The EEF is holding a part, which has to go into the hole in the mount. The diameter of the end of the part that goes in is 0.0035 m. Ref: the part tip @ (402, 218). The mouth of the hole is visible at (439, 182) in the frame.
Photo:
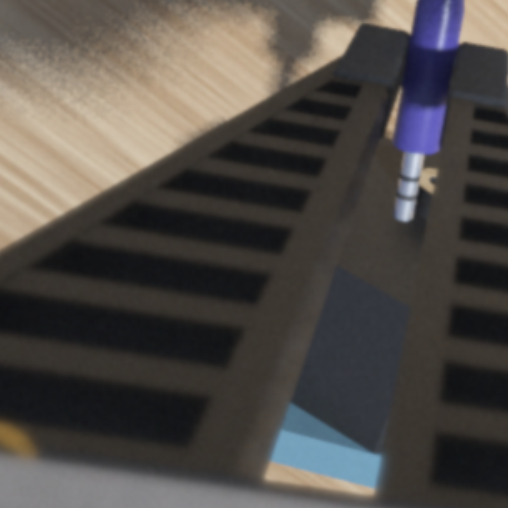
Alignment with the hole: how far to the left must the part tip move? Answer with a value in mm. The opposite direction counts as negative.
-4.2
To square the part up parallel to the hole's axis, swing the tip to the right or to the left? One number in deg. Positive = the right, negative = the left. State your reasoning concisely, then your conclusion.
Tip at (402, 218)
30 mm back along its center line: (431, 56)
If it were straight, that would be at (454, 69)
The difference has a component of 26.3 px to the left
At about 6.07 px/mm, that's 26.3 / 6.07 = 4.3 mm
Its rear end leans asin(4.3 / 30) = 8° that way, so its tip points to the right
=> -8
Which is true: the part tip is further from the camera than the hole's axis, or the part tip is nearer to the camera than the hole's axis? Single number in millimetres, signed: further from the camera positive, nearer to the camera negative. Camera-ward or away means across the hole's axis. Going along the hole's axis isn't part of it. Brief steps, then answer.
Tip at (402, 218), hole at (439, 182)
Gap along the axis ≈ 1.6 mm
Pushed straight in, it lands at (399, 226)
Its miss has a component of 54.1 px nearer to the camera
Scale that way ≈ 2.82 px/mm
Offset = 54.1 / 2.82 = 19.2 mm
=> -19.2
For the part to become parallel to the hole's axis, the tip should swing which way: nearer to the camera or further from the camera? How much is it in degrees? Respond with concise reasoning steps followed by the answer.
If it were straight, the part would be seen about 58° from end-on
It's seen about 64° from end-on
Its rear end leans 64 - 58 = 6° further from the camera, so its tip points nearer to the camera
=> 6° further
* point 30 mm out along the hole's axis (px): (488, 45)
